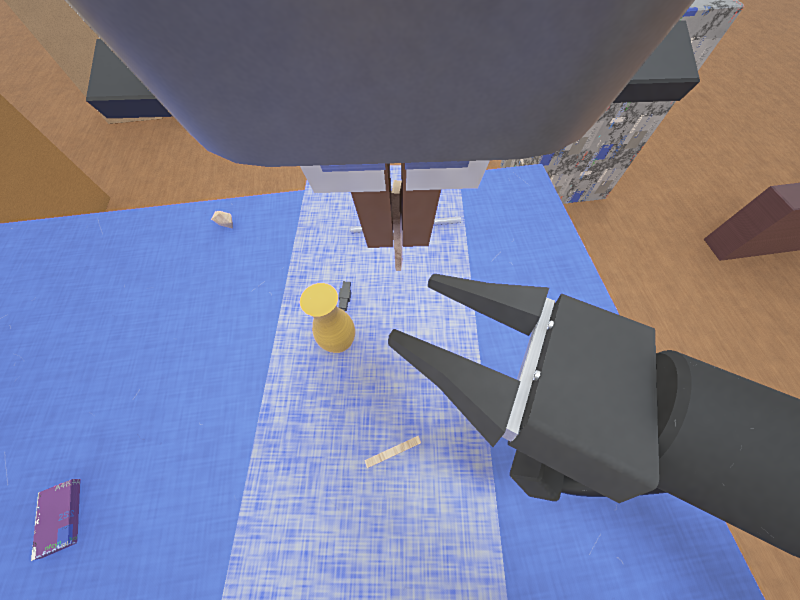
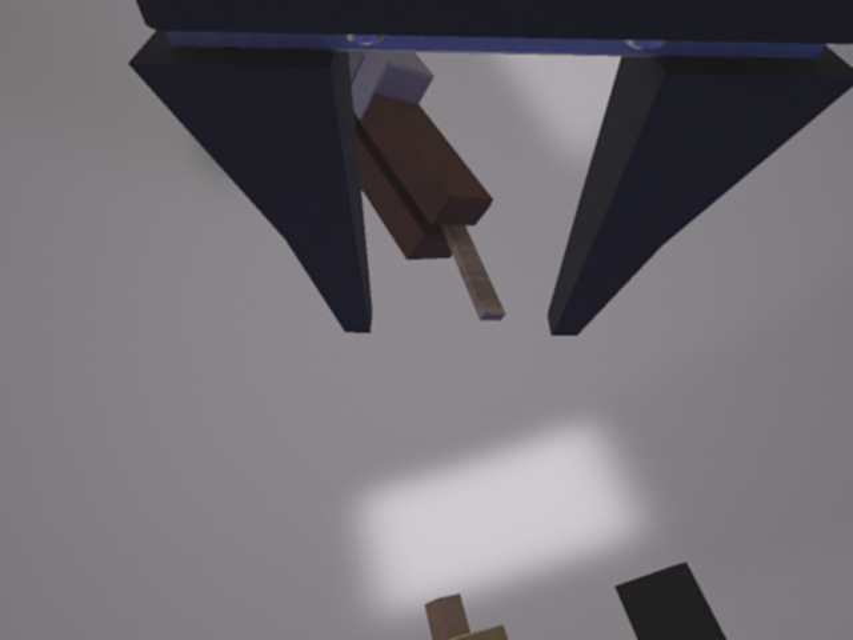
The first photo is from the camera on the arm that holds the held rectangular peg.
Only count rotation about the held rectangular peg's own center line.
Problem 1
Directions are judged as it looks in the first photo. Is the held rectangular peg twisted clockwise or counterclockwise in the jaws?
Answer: clockwise
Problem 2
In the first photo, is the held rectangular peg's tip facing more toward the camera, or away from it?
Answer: away
